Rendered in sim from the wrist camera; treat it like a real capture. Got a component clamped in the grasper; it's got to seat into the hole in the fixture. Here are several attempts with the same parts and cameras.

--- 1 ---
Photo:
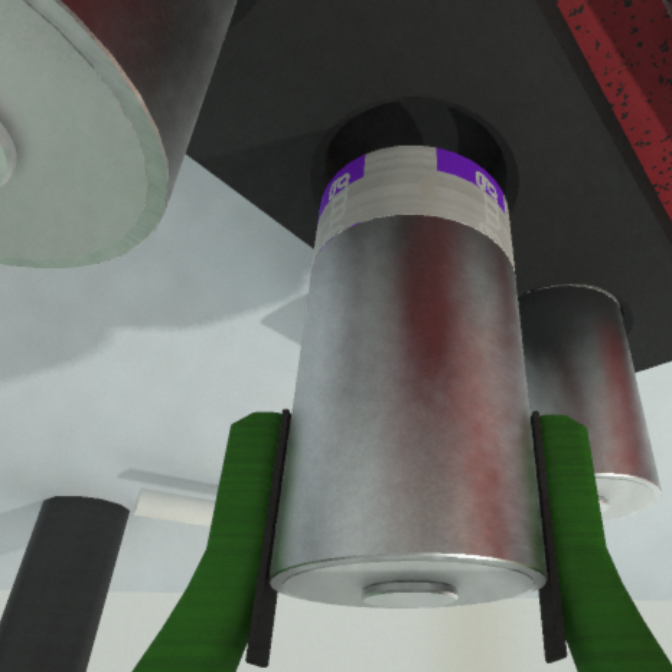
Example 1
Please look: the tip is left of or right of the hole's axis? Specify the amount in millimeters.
0.0 mm
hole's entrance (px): [415, 191]
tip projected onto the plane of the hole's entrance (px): [415, 191]
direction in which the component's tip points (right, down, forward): [-0.02, -0.85, 0.52]
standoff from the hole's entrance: 8.0 mm

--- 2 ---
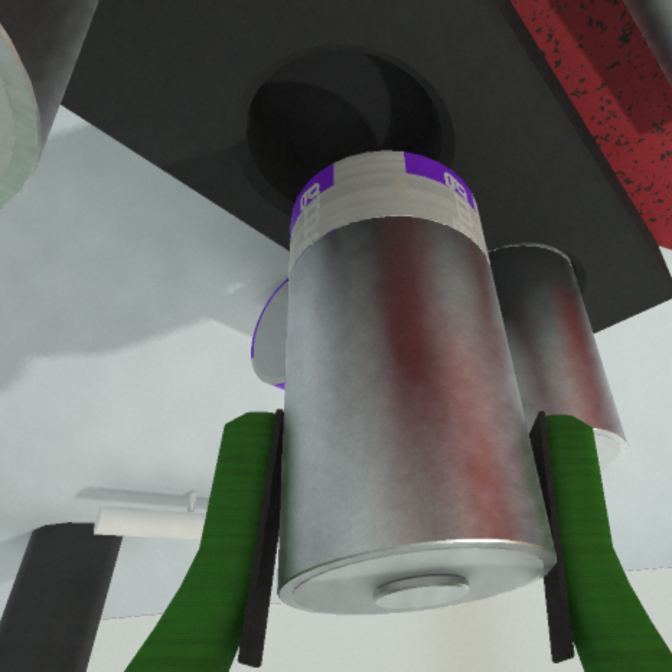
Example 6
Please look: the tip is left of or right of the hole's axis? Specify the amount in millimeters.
right, 5.9 mm
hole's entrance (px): [347, 152]
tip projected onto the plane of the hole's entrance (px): [382, 186]
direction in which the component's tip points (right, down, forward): [-0.12, -0.83, 0.55]
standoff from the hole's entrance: 11.2 mm

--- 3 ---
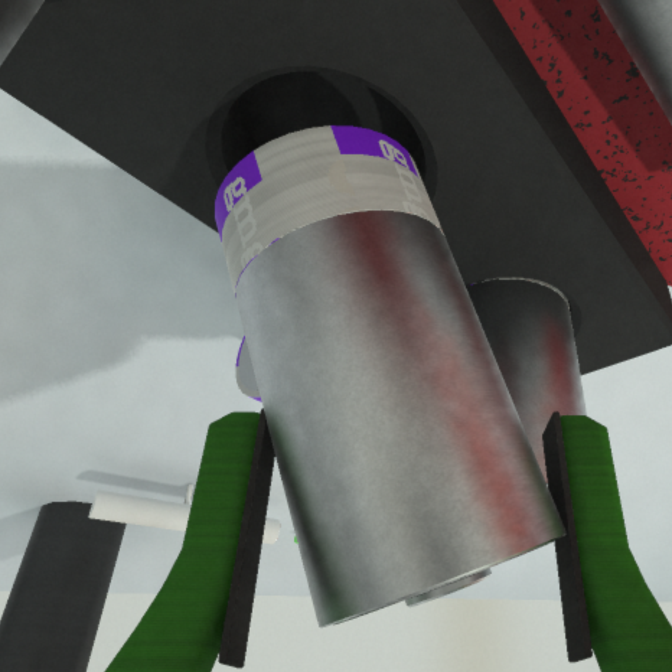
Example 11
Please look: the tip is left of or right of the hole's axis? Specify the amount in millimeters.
0.0 mm
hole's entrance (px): [325, 175]
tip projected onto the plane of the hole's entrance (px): [325, 175]
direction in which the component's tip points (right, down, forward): [-0.33, -0.89, 0.32]
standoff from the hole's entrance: 6.7 mm

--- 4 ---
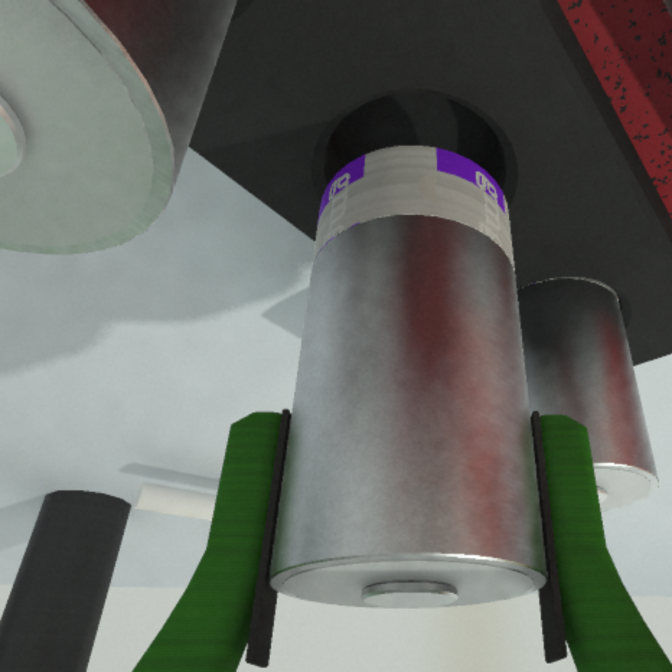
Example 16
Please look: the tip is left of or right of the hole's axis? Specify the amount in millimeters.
0.0 mm
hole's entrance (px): [415, 184]
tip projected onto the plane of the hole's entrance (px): [415, 184]
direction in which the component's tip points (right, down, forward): [-0.02, -0.85, 0.52]
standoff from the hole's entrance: 10.0 mm

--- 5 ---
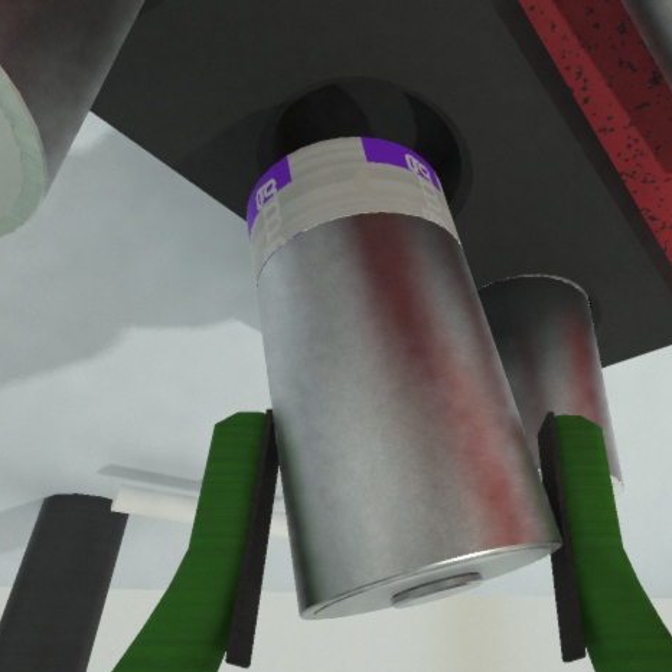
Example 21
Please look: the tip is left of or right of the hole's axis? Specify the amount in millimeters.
left, 2.6 mm
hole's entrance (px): [367, 177]
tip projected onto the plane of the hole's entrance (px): [352, 177]
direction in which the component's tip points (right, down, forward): [-0.25, -0.86, 0.44]
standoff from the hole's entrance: 9.6 mm

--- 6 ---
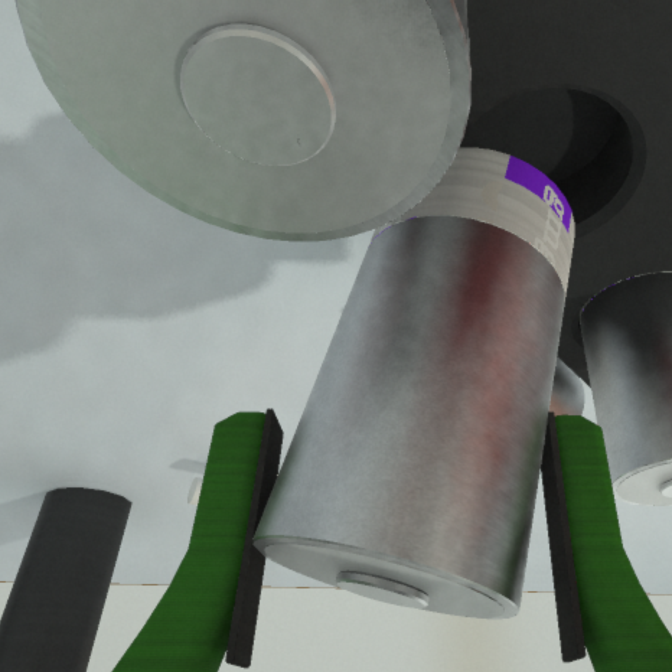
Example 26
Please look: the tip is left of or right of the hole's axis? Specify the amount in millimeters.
left, 12.2 mm
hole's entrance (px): [542, 178]
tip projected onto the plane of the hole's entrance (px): [475, 175]
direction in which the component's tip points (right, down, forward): [0.22, -0.84, 0.50]
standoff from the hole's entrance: 13.2 mm

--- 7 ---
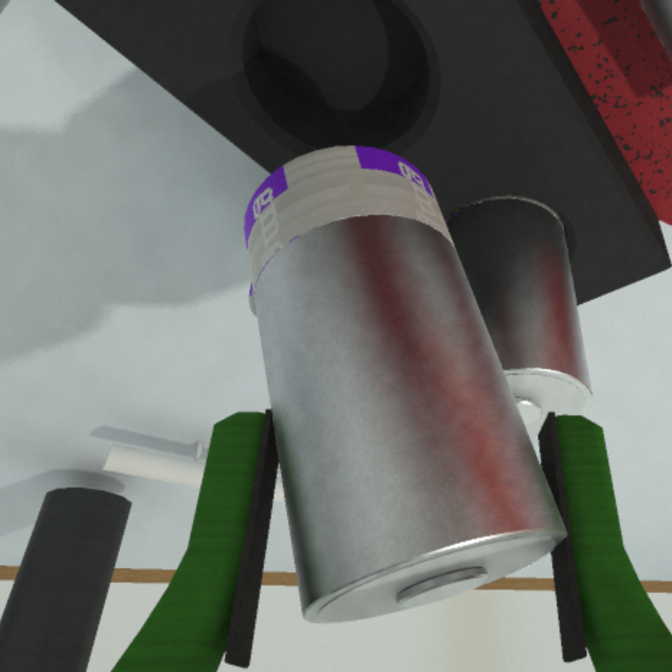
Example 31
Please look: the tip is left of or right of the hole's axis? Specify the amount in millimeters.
right, 4.1 mm
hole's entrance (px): [337, 82]
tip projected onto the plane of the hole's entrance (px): [353, 128]
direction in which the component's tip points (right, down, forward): [-0.28, -0.83, 0.48]
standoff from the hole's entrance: 26.4 mm

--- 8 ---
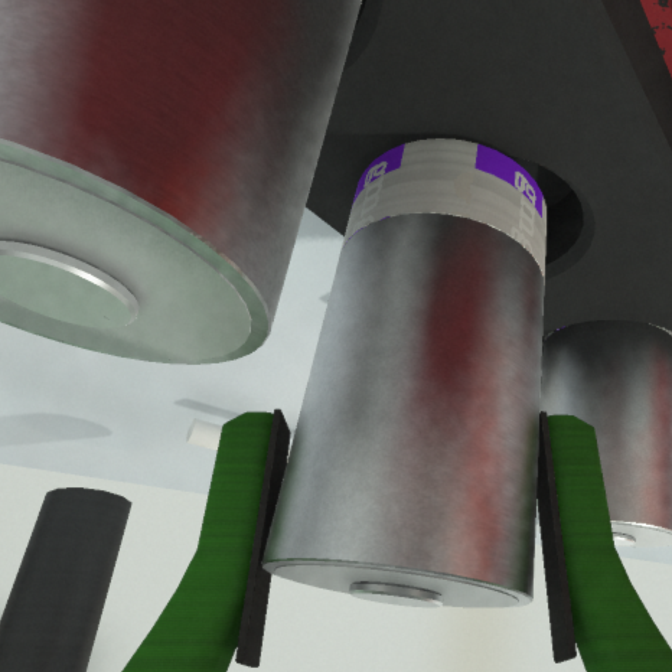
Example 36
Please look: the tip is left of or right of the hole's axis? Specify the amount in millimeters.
left, 7.1 mm
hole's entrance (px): [488, 231]
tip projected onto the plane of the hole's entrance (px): [451, 206]
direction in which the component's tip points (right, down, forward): [0.11, -0.87, 0.47]
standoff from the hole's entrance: 1.9 mm
